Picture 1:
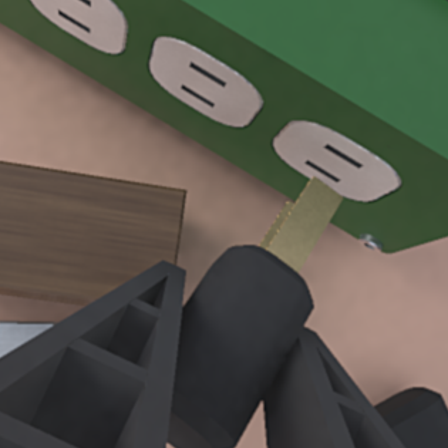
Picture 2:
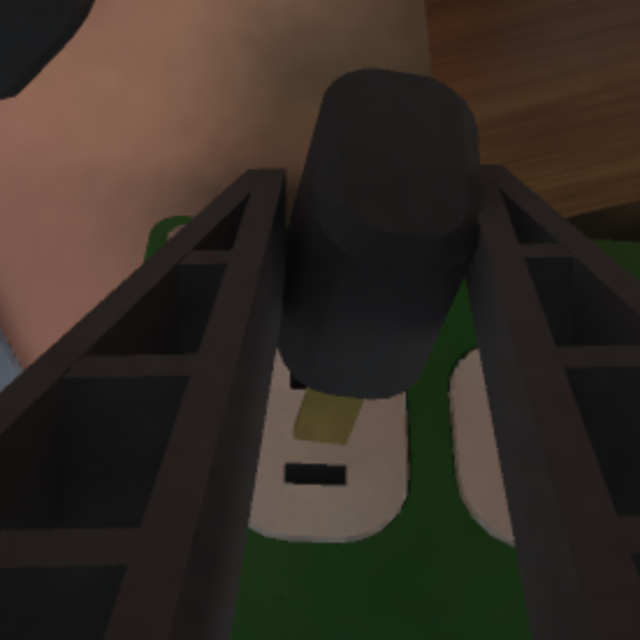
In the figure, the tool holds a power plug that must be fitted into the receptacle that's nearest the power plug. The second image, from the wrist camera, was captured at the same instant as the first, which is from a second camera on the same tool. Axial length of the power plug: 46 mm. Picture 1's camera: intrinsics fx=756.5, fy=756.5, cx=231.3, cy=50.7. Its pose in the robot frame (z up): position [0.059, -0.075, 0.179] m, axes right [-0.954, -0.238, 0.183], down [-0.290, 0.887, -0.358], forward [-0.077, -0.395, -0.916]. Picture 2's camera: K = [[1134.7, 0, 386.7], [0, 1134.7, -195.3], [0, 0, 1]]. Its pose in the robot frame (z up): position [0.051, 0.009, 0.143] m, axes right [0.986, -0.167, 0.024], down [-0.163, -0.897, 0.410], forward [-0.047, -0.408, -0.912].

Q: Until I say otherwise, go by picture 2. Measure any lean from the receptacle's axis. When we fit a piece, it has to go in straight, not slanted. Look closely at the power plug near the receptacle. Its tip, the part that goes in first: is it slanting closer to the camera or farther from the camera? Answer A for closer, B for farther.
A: B

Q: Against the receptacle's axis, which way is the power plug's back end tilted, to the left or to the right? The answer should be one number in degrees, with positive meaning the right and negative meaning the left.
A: 7

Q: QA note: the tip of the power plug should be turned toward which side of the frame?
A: Right
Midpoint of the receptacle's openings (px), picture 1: (332, 164)
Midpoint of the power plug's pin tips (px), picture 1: (314, 199)
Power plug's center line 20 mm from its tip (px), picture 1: (258, 288)
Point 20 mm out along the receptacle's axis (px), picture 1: (283, 259)
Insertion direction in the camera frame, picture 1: [0.48, -0.78, 0.40]
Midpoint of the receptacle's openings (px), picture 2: (317, 425)
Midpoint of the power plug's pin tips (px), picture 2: (322, 382)
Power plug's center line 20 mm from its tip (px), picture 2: (353, 292)
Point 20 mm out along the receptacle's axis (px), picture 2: (329, 308)
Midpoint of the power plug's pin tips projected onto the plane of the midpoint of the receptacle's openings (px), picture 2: (317, 426)
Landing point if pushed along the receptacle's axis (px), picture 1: (332, 164)
